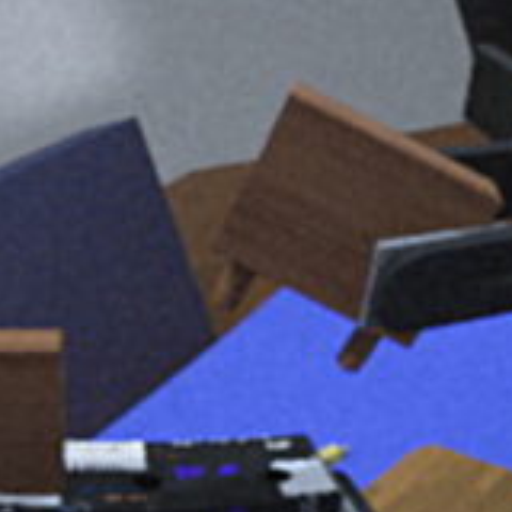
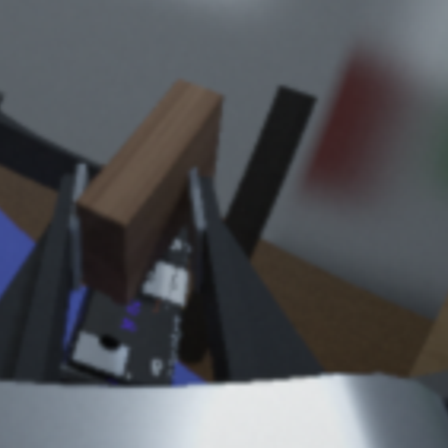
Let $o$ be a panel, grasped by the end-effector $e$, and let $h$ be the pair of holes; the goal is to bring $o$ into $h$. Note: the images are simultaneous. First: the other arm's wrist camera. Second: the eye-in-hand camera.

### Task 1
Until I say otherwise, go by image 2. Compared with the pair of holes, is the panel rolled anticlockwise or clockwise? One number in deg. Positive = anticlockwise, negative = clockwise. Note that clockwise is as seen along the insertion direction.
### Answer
-19

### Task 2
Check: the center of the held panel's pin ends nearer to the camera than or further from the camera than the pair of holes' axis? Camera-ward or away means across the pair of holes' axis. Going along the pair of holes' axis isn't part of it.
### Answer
Nearer

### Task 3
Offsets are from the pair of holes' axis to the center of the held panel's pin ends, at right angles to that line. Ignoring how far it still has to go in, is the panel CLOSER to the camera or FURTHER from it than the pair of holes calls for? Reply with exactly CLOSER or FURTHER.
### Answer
CLOSER

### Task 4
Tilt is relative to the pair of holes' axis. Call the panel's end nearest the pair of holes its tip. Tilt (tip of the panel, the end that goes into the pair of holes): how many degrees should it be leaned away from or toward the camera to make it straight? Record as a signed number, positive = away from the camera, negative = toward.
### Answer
-24°

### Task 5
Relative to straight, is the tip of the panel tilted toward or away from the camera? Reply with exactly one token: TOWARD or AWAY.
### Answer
AWAY

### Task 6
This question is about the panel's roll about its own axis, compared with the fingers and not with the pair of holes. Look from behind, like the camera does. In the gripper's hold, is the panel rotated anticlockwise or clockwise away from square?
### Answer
It's rotated clockwise by 30 degrees.

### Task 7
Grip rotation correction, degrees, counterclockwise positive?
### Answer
+30°

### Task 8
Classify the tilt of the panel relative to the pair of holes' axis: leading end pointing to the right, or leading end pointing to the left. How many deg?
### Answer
Right, 13°
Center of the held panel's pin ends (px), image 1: (285, 334)
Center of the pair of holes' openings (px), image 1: (213, 479)
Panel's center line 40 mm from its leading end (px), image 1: (396, 142)
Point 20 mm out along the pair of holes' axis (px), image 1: (218, 387)
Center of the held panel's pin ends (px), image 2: (151, 257)
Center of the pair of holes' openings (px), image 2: (117, 312)
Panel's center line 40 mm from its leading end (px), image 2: (154, 147)
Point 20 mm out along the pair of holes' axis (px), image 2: (145, 260)
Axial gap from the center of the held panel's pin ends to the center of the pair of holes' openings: 30.2 mm
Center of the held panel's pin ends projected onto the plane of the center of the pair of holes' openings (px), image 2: (107, 339)
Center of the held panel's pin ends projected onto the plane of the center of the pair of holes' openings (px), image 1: (273, 477)
